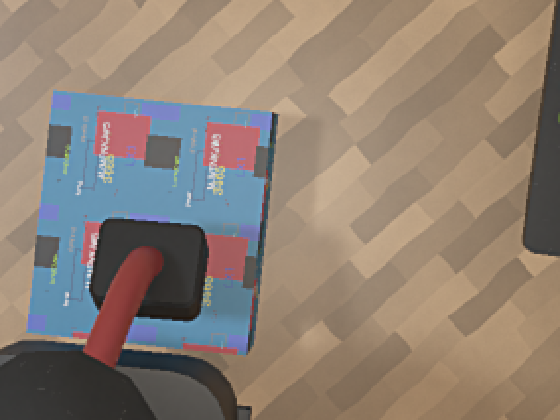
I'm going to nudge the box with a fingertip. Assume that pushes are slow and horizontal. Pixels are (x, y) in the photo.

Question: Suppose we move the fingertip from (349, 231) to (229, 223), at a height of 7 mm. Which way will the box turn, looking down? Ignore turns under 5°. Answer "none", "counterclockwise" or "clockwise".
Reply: none
